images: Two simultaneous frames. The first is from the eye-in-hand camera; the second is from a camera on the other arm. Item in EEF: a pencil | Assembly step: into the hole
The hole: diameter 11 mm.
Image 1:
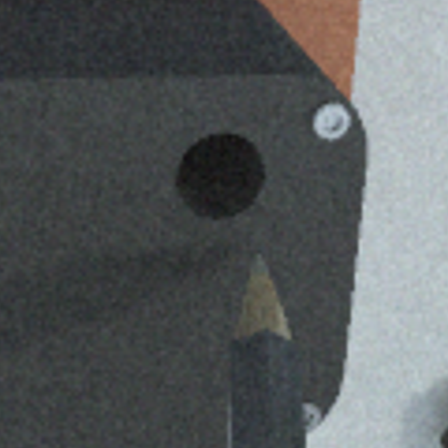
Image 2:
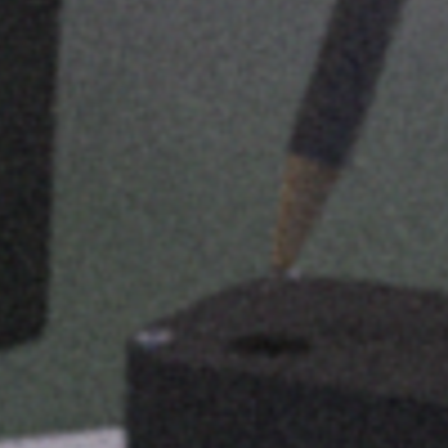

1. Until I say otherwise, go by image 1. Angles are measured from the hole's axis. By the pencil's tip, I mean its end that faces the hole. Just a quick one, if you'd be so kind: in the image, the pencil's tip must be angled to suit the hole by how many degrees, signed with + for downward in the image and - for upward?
+9.7°
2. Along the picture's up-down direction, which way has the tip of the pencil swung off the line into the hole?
Upward
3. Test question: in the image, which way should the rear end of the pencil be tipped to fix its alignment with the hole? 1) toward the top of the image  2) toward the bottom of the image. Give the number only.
1
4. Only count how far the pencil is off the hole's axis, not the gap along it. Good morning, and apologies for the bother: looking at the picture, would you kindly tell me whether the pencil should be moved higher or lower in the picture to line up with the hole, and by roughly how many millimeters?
Higher, by 9.6 mm
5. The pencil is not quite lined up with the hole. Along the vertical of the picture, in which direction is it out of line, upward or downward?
Downward
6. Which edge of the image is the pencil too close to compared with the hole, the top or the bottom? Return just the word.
bottom
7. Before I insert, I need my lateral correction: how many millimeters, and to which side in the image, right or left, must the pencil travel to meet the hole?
3.7 mm, left
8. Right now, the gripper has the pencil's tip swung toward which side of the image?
Right
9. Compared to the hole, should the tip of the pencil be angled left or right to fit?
Left.
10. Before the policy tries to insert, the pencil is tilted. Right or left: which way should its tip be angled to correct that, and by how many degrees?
Left, 14.1 degrees
